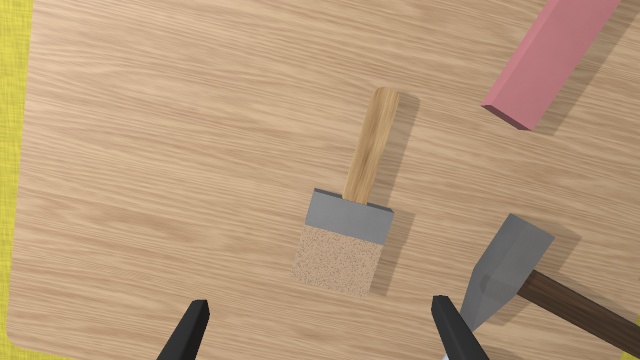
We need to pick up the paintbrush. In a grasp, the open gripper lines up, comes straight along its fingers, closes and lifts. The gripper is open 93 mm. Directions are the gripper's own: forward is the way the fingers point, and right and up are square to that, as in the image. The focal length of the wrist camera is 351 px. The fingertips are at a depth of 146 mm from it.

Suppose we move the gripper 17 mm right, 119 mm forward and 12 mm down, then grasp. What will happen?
It's held firmly, and lifts cleanly.
